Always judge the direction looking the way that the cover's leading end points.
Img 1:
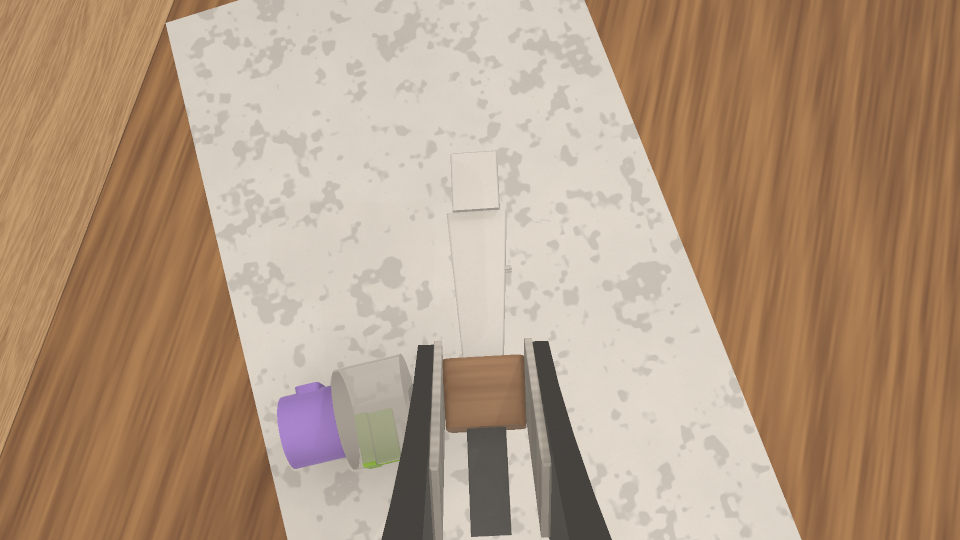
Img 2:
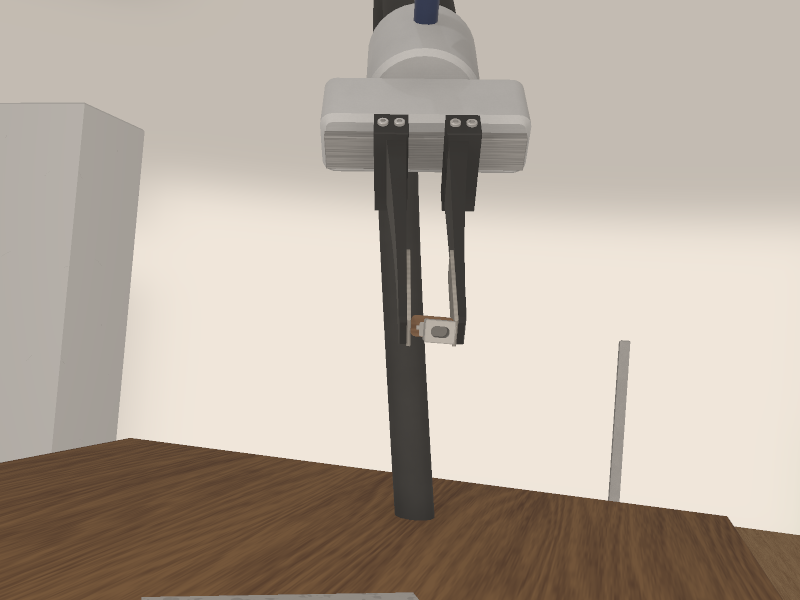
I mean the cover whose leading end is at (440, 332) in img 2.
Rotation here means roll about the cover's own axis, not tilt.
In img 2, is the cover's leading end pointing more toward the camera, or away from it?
toward
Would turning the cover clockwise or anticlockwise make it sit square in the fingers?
clockwise
